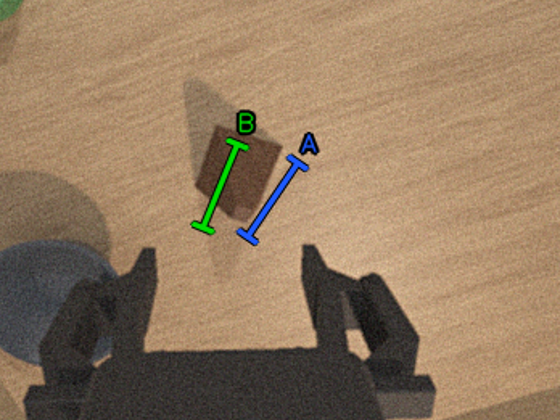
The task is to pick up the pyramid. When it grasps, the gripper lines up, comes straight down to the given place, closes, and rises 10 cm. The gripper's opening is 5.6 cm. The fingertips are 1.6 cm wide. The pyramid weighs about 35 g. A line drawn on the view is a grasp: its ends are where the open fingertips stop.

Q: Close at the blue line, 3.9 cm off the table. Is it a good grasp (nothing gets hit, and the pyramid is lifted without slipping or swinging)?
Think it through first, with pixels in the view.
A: Open fingertips: [247, 236] and [297, 162]
Way in: clear.
The fingers overlap it by 0.8 cm from their tips.
They meet a corner or a slope.
That's too steep for friction to hold.
Answer: No.
